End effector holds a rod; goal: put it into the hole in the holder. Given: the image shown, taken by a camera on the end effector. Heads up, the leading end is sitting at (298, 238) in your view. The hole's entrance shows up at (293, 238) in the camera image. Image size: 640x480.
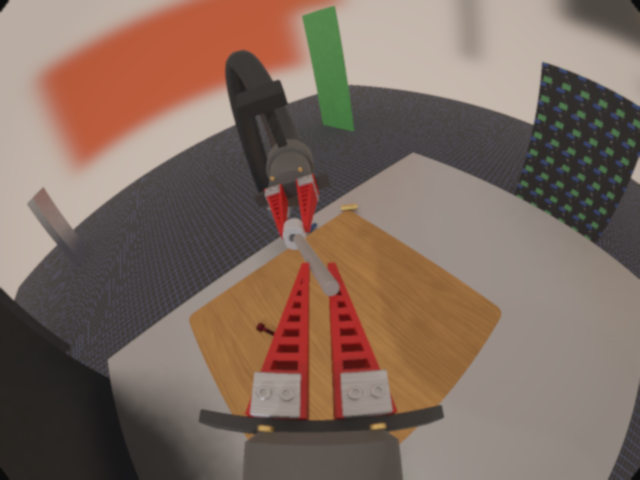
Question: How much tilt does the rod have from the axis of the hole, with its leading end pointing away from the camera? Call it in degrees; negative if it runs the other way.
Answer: 10
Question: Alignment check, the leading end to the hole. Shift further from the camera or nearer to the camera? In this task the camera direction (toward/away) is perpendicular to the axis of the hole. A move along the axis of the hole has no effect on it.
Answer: Further
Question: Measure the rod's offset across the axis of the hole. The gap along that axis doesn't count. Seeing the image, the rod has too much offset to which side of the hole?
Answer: The right
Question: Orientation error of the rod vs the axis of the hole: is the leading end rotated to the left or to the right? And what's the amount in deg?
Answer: Left, 11 deg
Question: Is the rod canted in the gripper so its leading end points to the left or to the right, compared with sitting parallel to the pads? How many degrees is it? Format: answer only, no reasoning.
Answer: Left, 16 deg
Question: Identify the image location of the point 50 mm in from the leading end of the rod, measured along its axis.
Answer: (316, 265)
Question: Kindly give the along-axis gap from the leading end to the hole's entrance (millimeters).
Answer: 21.7 mm
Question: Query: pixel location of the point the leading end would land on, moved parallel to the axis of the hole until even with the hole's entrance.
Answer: (298, 226)
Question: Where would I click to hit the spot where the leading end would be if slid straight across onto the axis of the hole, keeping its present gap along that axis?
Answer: (292, 251)
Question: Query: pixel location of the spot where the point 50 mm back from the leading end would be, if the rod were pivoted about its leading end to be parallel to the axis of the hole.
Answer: (298, 279)
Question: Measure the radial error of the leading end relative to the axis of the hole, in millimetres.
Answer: 11.8 mm
